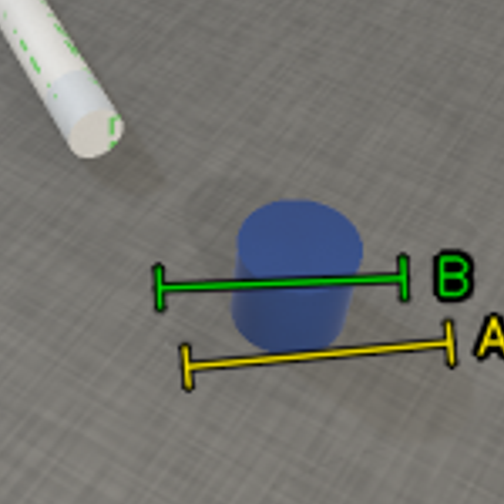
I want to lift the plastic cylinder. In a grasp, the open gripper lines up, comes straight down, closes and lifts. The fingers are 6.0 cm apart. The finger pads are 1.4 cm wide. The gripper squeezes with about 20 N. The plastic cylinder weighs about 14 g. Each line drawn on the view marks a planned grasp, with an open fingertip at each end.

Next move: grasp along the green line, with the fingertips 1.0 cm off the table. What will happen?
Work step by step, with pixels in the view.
Open fingertips: [159, 288] and [403, 278]
Way in: clear.
The fingers overlap it by 1.4 cm from their tips.
Width at the pads: 2.8 cm
Once gripped, the pads press on it head-on.
Weight: about 14 g
Center of mass: [293, 278], 0.0 cm horizontally from the middle of where it's gripped
The pads can hold that.
Answer: It's held firmly, and lifts cleanly.
